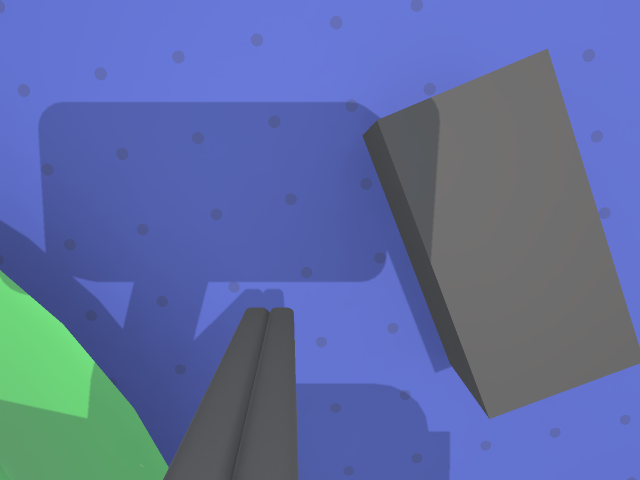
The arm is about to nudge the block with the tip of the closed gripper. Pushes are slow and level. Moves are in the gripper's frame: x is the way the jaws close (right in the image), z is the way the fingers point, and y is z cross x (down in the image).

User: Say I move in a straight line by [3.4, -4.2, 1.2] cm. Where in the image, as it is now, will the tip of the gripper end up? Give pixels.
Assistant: [442, 120]

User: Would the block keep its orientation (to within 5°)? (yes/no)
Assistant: no

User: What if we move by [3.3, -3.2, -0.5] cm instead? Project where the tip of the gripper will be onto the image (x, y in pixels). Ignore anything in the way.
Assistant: [459, 196]
